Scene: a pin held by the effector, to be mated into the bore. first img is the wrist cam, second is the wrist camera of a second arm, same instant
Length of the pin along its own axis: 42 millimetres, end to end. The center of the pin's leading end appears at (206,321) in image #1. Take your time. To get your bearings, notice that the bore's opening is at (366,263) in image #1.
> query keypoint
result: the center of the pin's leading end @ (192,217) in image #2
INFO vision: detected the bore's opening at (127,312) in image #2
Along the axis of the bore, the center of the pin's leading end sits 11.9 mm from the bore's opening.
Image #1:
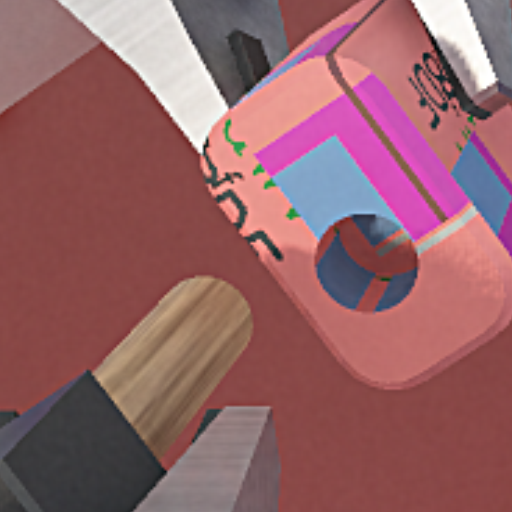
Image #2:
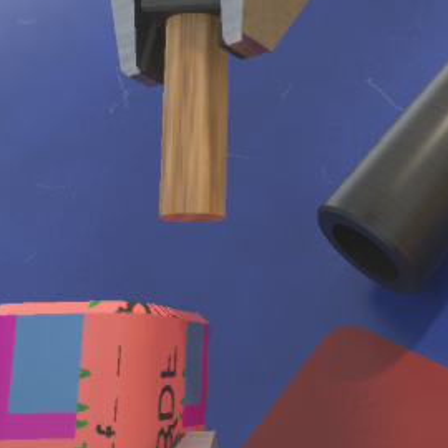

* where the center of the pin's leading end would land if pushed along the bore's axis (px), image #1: (246,269)
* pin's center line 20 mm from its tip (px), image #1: (118,424)
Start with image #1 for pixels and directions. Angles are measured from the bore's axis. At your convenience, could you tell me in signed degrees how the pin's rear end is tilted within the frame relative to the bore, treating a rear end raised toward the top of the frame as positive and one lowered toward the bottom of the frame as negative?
+2°
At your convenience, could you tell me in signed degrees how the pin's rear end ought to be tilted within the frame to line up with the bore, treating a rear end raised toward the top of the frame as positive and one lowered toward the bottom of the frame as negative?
-2°
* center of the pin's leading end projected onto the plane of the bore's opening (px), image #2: (188,307)
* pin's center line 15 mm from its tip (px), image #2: (195,110)
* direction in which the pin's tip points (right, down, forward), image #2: [0.04, 0.97, -0.23]
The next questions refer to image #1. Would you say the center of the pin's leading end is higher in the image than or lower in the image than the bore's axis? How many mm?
lower, 0.8 mm
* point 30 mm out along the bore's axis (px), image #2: (140,105)
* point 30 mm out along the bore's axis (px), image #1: (278,412)
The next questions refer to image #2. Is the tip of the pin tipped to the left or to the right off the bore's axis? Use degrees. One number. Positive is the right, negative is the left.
1
